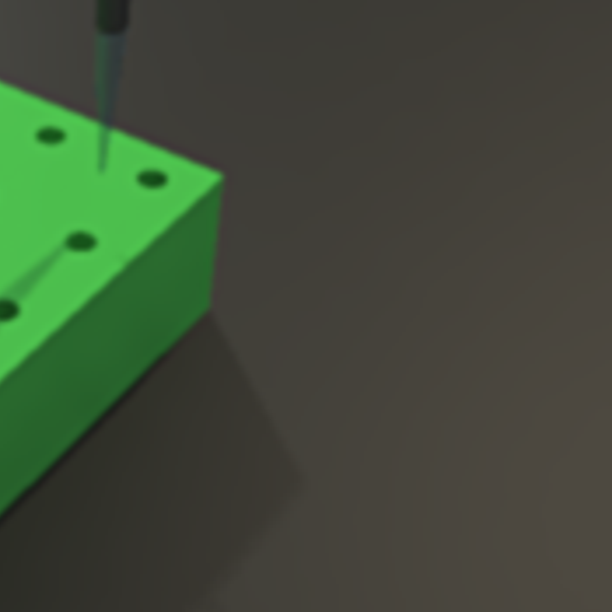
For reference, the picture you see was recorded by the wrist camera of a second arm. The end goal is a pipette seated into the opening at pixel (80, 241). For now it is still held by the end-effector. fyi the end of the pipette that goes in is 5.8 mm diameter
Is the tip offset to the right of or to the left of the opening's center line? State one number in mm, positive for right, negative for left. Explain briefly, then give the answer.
Tip at [101, 172], opening at [80, 241]
Gap along the axis ≈ 9.6 mm
Pushed straight in, it lands at [99, 211]
Its miss has a component of 18.0 px right
Scale that way ≈ 5.09 px/mm
Offset = 18.0 / 5.09 = 3.5 mm
Answer: 3.5
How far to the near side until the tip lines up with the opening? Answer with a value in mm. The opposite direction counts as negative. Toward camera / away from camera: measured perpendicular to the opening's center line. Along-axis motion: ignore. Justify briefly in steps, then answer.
Tip at [101, 172], opening at [80, 241]
Gap along the axis ≈ 9.6 mm
Pushed straight in, it lands at [99, 211]
Its miss has a component of 30.6 px to the far side
Scale that way ≈ 3.16 px/mm
Offset = 30.6 / 3.16 = 9.7 mm
Answer: 9.7
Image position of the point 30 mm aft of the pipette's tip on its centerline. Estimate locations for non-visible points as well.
[110, 37]
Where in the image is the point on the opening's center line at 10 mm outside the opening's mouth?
[82, 200]
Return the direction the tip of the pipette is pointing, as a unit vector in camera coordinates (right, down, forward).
[0.00, 0.73, 0.68]
